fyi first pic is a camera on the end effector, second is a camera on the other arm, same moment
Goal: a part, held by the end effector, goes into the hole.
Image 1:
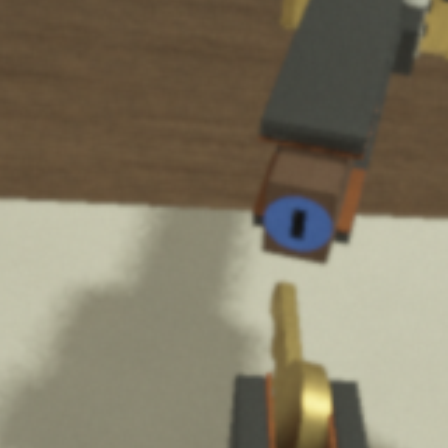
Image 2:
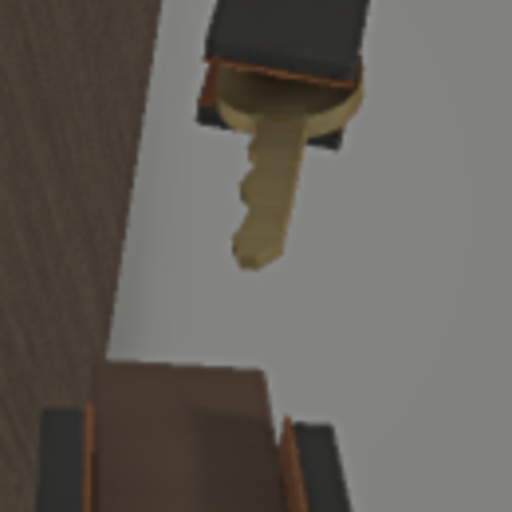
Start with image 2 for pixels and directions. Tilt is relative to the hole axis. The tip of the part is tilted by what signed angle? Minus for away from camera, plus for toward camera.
-10°

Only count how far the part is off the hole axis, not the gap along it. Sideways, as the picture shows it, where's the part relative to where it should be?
Too far right

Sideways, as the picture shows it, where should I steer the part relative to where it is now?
Further left

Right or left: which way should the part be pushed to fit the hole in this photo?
It should be pushed to the left.

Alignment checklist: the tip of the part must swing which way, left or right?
right
